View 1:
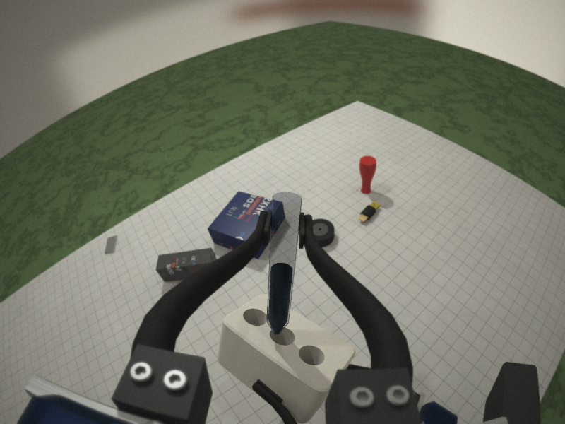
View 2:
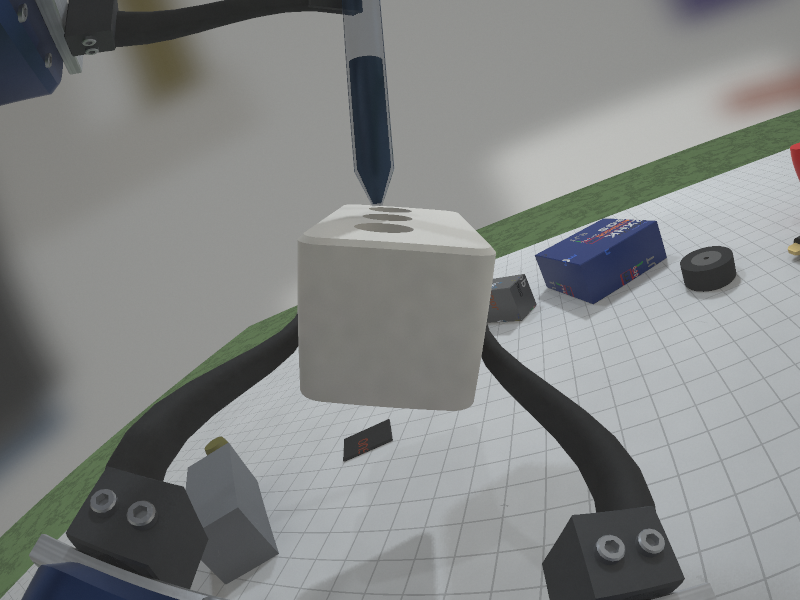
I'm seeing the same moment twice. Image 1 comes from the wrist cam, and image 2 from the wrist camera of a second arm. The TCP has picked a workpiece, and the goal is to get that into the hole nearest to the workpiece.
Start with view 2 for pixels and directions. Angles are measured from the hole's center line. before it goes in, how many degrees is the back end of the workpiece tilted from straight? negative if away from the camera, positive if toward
-6°
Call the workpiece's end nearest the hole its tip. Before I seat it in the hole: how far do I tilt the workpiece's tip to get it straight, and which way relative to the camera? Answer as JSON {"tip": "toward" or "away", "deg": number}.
{"tip": "away", "deg": 6}
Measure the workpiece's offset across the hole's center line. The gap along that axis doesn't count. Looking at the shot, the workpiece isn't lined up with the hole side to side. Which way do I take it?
Right
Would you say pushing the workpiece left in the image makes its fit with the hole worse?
Yes
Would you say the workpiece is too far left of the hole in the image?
Yes
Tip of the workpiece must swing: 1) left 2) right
1
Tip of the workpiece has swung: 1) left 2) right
2
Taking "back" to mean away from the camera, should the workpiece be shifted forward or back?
forward
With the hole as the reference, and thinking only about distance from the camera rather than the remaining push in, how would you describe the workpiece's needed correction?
Closer to the camera
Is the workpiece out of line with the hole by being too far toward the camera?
No
